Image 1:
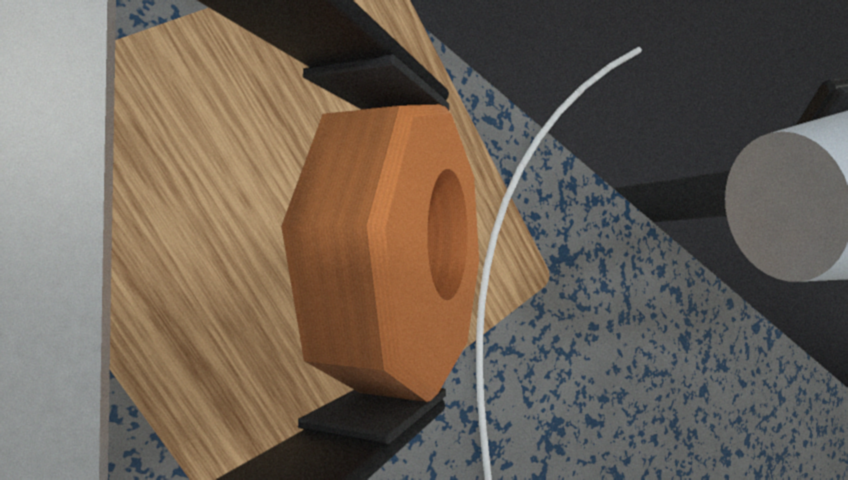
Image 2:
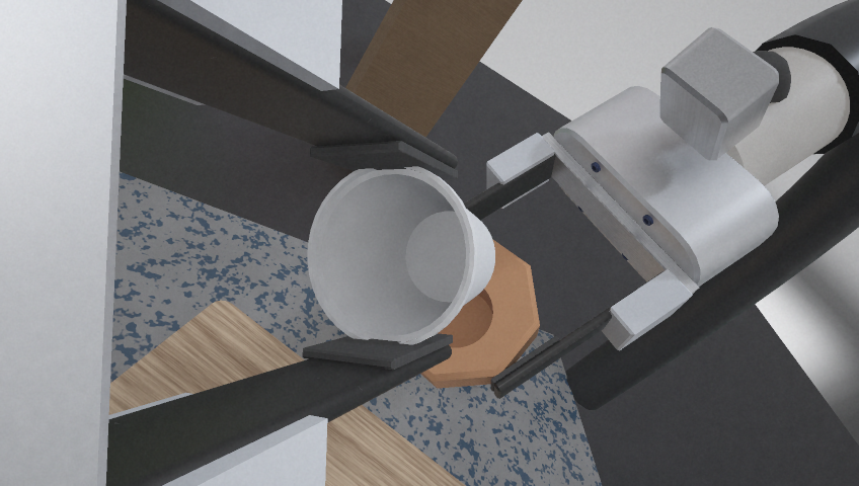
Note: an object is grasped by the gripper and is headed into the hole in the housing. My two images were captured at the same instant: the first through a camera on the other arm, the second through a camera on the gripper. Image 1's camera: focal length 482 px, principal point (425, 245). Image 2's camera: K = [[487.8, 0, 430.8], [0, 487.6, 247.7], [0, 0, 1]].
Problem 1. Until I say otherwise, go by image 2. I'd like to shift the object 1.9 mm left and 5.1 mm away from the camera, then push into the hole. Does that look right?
No. Tilt the object's tail end 20° right and 19° away from the camera, pivoting on its leading end. Then make that move, and slide it straight in.
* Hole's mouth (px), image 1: (449, 234)
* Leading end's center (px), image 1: (779, 207)
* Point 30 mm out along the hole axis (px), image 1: (579, 235)
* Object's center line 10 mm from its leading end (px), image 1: (826, 199)
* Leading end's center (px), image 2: (448, 256)
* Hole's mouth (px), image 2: (455, 311)
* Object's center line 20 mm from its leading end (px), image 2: (421, 255)
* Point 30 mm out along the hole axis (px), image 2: (449, 286)
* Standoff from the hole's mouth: 67.0 mm
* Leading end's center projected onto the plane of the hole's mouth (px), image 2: (462, 321)
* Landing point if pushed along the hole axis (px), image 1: (450, 212)

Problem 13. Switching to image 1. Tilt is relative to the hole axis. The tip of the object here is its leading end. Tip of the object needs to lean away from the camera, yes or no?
Yes

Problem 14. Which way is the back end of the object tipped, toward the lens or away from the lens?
Away from the lens

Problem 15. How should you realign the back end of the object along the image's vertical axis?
Tilt it down
